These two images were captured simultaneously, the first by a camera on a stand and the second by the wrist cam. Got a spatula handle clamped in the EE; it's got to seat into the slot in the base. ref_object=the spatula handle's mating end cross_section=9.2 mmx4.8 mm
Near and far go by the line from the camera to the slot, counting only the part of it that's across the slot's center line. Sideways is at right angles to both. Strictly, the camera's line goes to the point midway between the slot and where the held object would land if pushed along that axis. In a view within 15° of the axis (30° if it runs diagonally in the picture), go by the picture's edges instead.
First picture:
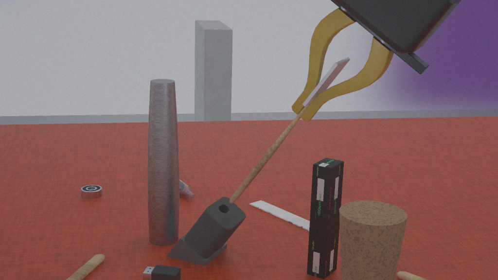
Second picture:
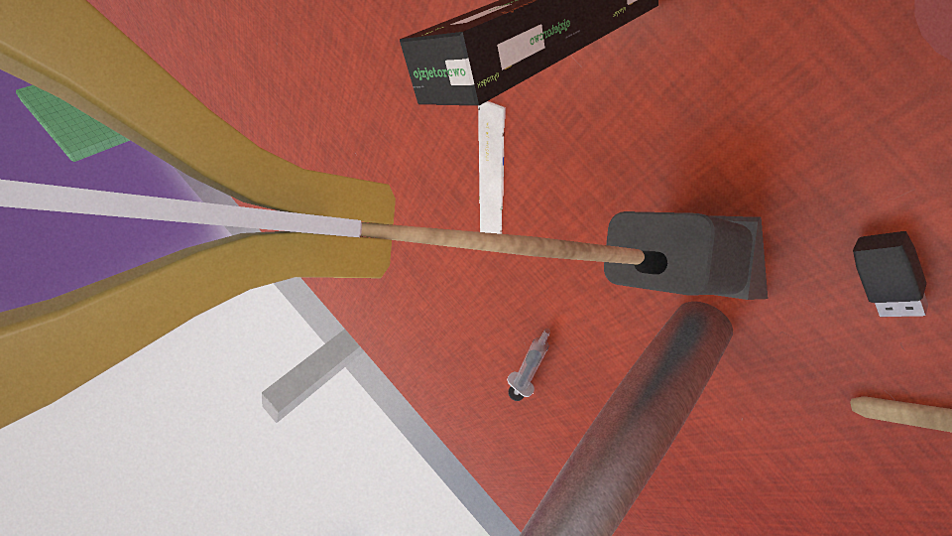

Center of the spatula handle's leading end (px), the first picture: [231, 201]
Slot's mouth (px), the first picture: [223, 208]
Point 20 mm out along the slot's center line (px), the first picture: [236, 192]
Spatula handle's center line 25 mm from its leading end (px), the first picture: [248, 180]
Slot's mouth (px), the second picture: [650, 262]
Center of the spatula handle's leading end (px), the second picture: [636, 256]
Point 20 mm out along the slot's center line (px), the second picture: [619, 259]
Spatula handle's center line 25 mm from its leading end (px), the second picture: [593, 252]
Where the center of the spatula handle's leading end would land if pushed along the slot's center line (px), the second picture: [650, 258]
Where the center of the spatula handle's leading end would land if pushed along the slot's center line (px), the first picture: [225, 210]

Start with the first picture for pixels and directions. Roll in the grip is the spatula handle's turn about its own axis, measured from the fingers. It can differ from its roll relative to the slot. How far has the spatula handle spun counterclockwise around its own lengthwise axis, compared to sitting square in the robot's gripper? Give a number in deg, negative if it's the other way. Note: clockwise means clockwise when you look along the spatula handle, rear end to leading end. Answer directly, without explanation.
0

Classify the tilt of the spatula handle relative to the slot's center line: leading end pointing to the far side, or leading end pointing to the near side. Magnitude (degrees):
0°

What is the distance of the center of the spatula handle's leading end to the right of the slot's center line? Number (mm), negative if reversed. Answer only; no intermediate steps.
1.4

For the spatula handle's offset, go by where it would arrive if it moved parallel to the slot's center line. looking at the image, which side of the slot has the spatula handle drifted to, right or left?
right

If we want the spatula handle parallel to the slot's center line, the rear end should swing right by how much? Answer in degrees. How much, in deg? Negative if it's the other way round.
0
